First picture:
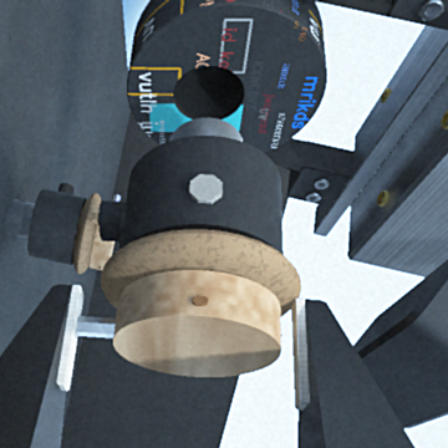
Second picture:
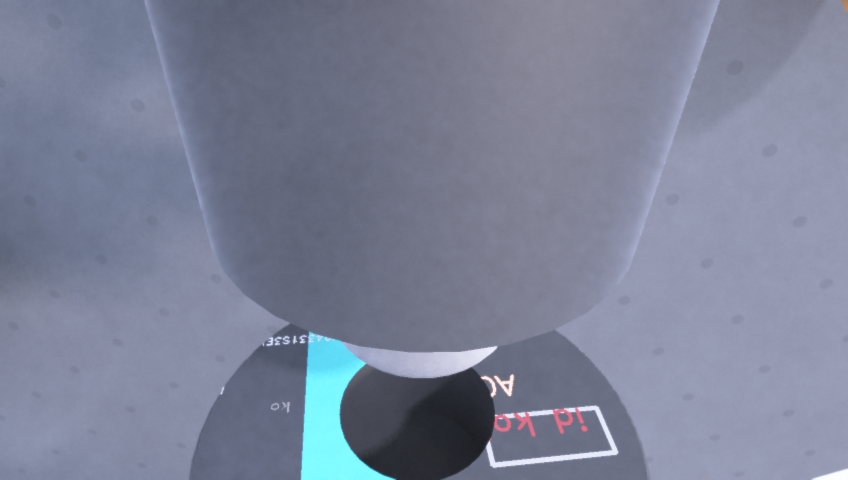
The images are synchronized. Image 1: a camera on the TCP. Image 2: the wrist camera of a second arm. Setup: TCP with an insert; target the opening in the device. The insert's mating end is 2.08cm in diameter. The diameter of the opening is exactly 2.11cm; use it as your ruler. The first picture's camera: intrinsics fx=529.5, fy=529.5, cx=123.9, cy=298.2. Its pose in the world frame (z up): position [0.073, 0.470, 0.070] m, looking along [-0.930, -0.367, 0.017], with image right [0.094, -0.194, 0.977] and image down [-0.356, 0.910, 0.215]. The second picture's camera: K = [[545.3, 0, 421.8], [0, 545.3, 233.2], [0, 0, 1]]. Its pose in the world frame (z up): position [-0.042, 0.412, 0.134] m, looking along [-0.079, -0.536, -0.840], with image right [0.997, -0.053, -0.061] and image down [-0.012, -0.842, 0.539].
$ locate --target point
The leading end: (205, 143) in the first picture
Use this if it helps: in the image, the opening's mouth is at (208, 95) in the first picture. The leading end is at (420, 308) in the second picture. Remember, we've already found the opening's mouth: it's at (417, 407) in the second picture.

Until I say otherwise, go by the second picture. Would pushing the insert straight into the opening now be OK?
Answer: Yes. It's lined up and straight, so push it straight in.
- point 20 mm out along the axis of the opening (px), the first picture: (205, 147)
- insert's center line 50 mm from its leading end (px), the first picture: (197, 303)
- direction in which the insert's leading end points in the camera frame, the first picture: [0.11, -0.89, 0.44]
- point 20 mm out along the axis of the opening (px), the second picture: (421, 302)
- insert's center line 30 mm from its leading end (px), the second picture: (428, 48)
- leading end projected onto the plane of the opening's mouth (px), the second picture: (417, 406)
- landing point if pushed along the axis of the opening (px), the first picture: (207, 95)
